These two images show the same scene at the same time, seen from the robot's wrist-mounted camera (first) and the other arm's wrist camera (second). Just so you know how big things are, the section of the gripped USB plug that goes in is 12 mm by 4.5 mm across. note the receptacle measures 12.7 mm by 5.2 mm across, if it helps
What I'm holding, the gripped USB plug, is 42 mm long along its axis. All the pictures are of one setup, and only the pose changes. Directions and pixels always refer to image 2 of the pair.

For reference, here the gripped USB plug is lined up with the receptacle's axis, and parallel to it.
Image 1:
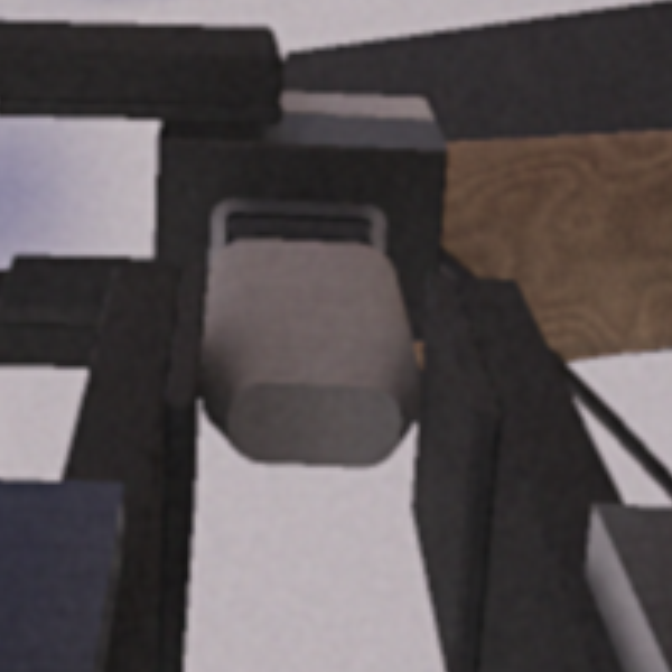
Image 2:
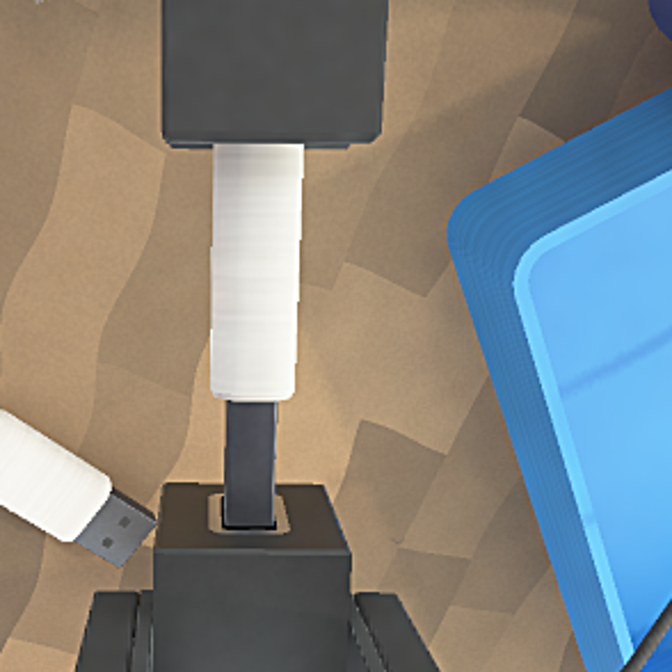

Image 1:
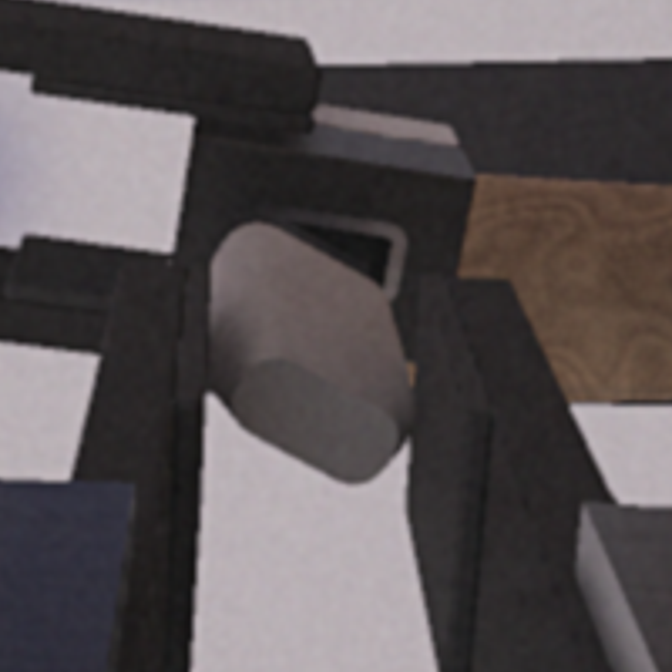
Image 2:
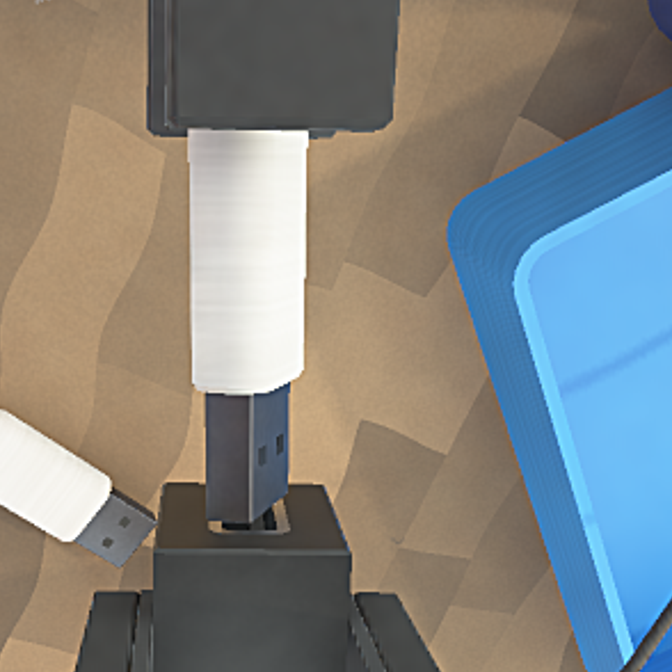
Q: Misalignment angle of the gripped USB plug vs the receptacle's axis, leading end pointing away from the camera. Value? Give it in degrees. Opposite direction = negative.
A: 0.0

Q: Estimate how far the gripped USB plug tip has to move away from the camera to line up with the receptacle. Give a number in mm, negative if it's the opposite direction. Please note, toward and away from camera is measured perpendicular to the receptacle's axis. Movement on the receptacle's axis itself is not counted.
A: 2.0
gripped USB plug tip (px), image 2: [248, 507]
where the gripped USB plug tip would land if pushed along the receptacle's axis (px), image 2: [248, 518]

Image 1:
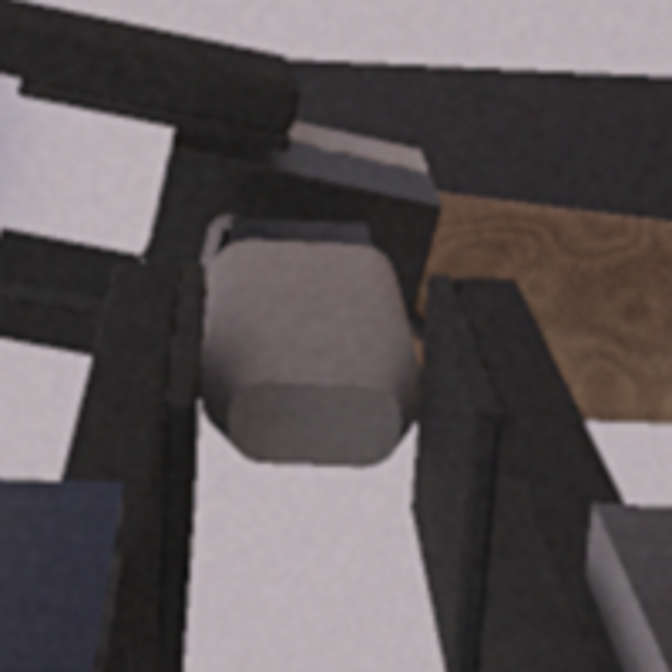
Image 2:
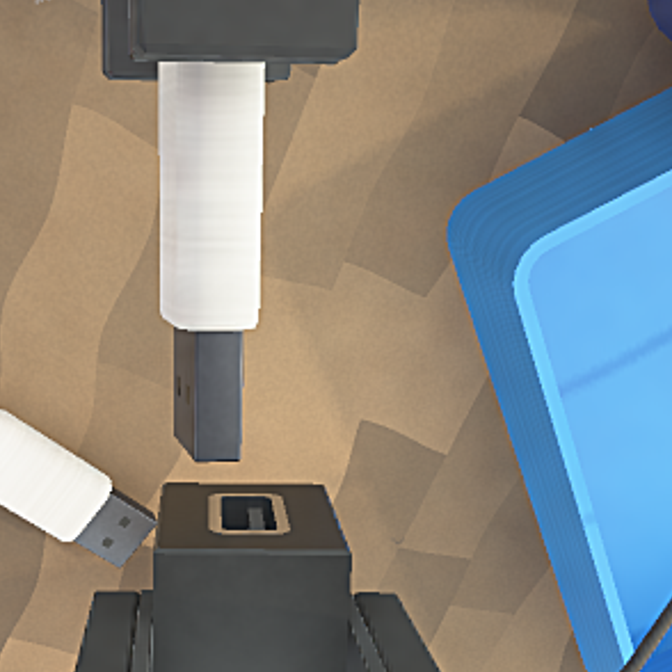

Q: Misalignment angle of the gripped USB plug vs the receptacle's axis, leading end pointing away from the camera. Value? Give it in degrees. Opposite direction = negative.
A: 0.1
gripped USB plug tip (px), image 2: [205, 448]
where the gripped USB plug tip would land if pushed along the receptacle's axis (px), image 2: [205, 512]
